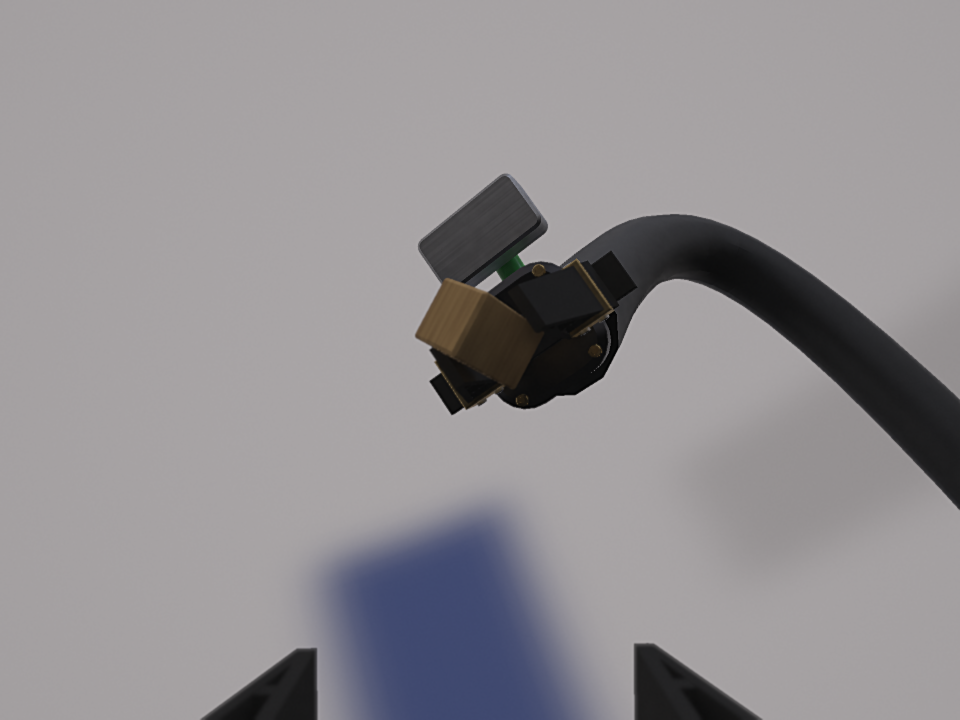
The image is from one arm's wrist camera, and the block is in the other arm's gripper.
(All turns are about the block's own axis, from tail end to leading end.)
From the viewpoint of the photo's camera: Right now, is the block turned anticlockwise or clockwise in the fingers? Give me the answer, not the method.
Anticlockwise
